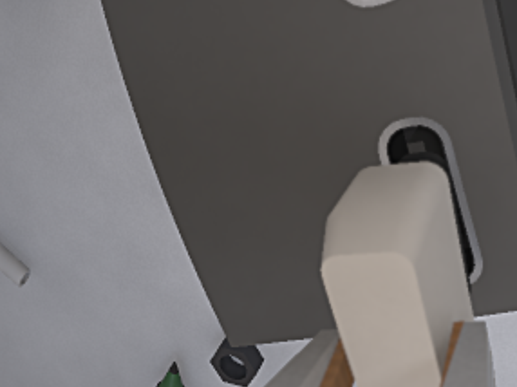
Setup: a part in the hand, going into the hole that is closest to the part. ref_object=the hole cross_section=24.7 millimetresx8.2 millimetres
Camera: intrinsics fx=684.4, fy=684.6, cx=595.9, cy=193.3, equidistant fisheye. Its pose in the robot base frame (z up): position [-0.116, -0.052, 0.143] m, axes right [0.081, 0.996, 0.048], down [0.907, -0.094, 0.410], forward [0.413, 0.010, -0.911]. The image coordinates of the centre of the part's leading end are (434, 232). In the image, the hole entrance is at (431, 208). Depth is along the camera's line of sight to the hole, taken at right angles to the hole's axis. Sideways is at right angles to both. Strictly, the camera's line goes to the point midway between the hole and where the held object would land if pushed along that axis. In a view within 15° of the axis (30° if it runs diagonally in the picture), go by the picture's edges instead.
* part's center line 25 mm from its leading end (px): (395, 341)
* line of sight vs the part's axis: 30.3°
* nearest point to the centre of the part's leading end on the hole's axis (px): (428, 215)
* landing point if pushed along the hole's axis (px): (436, 225)
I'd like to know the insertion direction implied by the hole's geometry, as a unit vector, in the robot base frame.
[0.00, 0.00, -1.00]
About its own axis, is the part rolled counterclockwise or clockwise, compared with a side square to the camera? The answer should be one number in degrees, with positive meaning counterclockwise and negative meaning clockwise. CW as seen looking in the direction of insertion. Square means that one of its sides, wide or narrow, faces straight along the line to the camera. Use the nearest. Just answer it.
+28.1
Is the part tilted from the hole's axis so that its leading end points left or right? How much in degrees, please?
right, 0.5°
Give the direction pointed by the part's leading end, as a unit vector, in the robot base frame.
[-0.01, 0.02, -1.00]
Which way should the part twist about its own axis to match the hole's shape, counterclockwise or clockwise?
counterclockwise
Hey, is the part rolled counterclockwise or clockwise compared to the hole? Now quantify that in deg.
clockwise, 5.2°
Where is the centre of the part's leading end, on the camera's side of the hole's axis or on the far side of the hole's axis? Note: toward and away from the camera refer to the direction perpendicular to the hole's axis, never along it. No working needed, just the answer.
far side
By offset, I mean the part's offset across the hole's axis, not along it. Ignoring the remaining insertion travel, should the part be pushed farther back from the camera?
No.
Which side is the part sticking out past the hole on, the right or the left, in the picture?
right
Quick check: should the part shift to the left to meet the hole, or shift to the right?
It should shift to the left.
